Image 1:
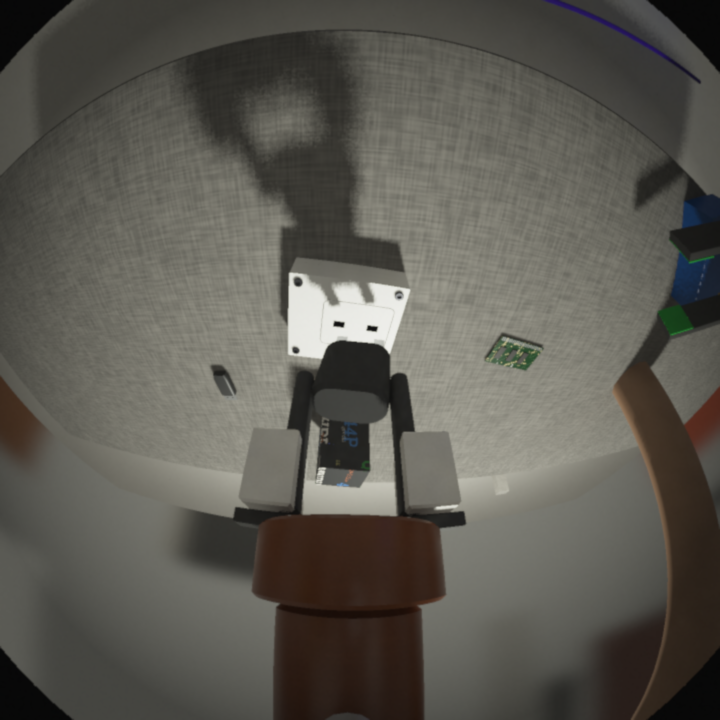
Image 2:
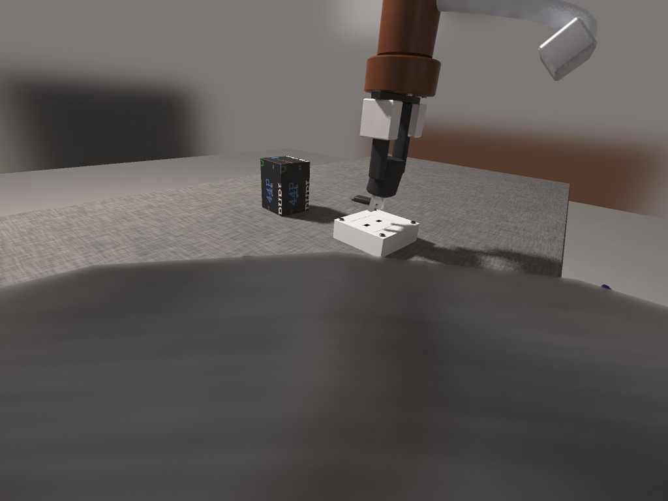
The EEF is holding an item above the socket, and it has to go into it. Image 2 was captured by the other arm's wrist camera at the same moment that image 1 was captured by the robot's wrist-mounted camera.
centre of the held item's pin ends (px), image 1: (360, 340)
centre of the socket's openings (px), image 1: (355, 326)
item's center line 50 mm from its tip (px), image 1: (350, 398)
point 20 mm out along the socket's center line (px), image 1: (355, 347)
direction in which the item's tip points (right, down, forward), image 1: [0.10, -0.60, 0.79]
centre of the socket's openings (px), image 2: (373, 223)
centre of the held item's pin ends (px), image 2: (375, 210)
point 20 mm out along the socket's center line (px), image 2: (375, 205)
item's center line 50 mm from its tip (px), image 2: (389, 163)
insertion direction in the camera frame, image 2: [-0.07, 0.90, 0.44]
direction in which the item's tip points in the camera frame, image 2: [-0.24, 0.88, 0.41]
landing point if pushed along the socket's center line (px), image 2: (373, 224)
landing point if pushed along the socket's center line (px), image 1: (360, 323)
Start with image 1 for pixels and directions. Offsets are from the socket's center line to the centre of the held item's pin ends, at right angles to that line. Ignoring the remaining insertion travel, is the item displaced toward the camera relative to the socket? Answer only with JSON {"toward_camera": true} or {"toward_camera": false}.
{"toward_camera": true}
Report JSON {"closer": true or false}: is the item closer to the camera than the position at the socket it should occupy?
{"closer": true}
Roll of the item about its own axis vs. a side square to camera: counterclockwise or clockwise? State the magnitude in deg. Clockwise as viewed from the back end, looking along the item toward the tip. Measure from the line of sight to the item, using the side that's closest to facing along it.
counterclockwise, 6 degrees
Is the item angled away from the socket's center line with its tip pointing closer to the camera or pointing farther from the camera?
farther
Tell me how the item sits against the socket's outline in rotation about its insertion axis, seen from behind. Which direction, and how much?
Counterclockwise, 8 degrees
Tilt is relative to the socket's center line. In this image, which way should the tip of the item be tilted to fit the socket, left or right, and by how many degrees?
Left, 6 degrees
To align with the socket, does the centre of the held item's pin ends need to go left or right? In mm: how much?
left, 3 mm
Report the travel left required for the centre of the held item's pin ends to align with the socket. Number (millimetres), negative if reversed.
3
